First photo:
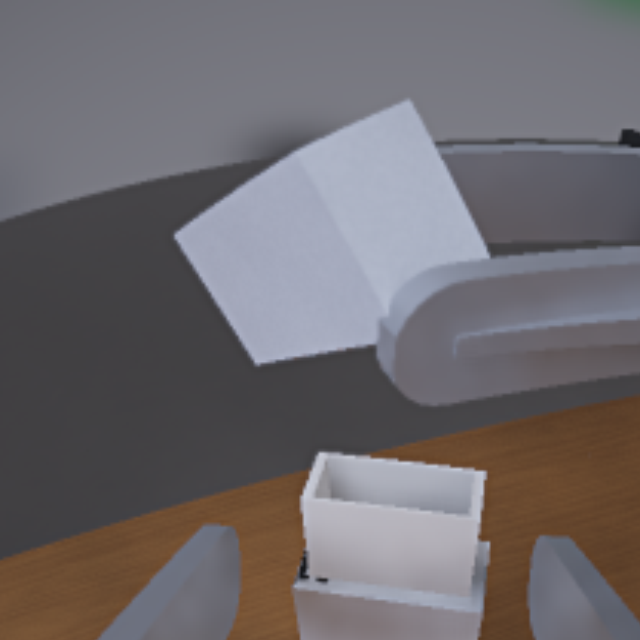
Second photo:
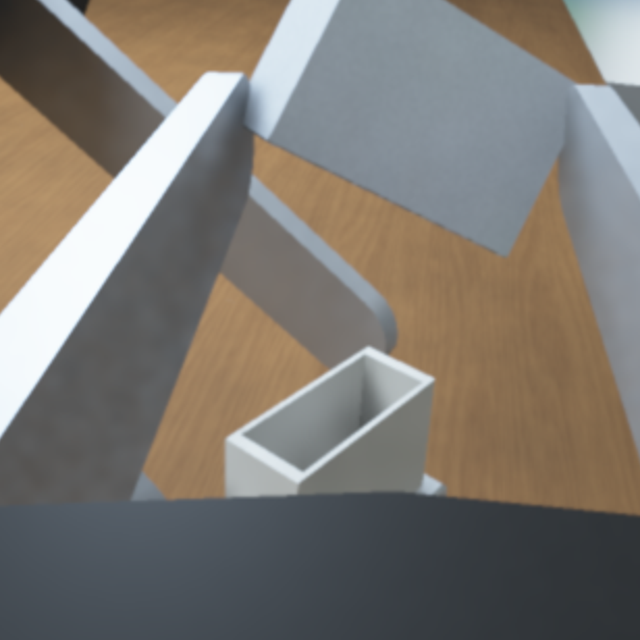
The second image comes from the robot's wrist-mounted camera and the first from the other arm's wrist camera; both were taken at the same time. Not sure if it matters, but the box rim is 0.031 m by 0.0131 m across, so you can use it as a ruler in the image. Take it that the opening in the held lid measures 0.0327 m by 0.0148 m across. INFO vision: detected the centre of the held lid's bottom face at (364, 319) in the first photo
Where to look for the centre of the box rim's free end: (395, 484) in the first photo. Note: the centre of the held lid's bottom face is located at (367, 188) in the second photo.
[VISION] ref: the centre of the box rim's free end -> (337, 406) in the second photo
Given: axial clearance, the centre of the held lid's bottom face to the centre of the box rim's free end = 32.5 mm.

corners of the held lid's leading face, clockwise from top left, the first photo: (257, 366), (339, 305), (496, 270), (402, 342)
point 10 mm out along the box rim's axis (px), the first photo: (396, 439)
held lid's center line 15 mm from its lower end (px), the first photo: (314, 231)
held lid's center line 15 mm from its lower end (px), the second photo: (417, 91)
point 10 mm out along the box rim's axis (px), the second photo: (341, 347)
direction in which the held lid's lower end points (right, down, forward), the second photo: [-0.45, 0.89, -0.02]
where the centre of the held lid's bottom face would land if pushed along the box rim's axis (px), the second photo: (352, 389)
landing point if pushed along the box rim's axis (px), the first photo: (367, 485)
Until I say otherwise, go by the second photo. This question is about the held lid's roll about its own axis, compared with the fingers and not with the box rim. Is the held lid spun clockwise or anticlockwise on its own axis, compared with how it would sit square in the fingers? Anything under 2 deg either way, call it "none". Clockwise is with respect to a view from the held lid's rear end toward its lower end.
anticlockwise
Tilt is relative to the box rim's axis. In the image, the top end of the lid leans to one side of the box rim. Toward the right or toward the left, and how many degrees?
Toward the right, 23°
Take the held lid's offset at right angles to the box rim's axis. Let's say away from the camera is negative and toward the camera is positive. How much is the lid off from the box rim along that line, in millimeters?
-4 mm
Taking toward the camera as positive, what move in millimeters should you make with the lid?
4 mm
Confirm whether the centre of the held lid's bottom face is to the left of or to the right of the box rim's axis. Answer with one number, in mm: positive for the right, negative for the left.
+2
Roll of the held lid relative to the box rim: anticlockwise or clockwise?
clockwise
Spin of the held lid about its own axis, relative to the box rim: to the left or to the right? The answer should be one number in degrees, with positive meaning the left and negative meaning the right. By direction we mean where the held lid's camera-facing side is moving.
+34
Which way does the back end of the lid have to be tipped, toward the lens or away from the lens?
Toward the lens
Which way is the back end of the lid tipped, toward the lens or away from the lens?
Away from the lens
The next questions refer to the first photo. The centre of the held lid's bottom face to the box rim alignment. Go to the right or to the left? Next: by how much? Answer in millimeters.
right, 5 mm
